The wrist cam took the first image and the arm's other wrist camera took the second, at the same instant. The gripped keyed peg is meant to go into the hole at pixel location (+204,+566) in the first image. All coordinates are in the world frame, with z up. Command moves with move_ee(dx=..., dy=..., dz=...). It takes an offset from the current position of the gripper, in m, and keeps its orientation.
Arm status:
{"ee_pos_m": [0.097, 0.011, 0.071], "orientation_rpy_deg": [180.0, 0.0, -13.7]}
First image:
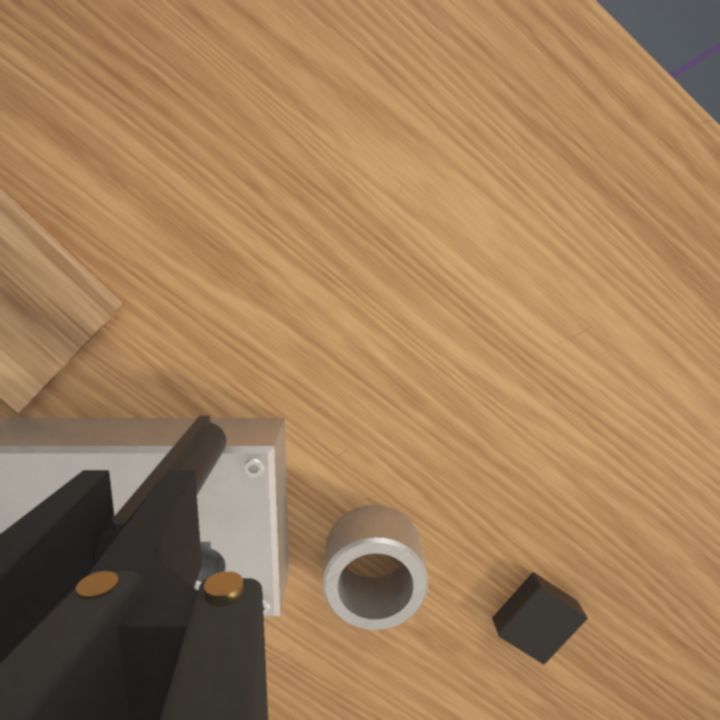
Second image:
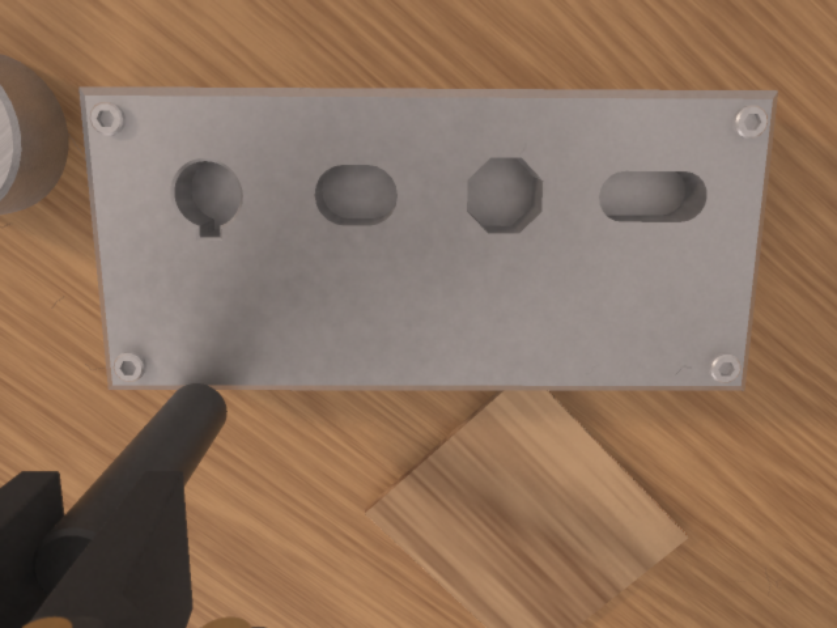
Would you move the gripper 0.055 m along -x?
move_ee(dx=-0.055, dy=0.000, dz=0.000)
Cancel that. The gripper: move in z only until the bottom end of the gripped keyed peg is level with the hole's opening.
move_ee(dx=0.000, dy=0.000, dz=-0.001)
